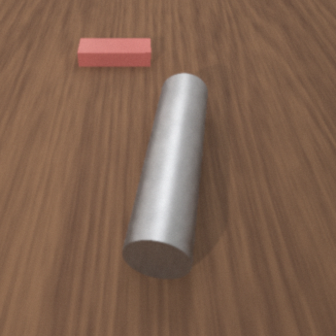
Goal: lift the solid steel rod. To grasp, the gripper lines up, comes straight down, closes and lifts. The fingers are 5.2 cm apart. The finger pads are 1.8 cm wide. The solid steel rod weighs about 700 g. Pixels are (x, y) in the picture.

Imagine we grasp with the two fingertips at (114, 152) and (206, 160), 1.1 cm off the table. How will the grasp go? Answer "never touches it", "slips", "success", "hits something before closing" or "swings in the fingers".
success
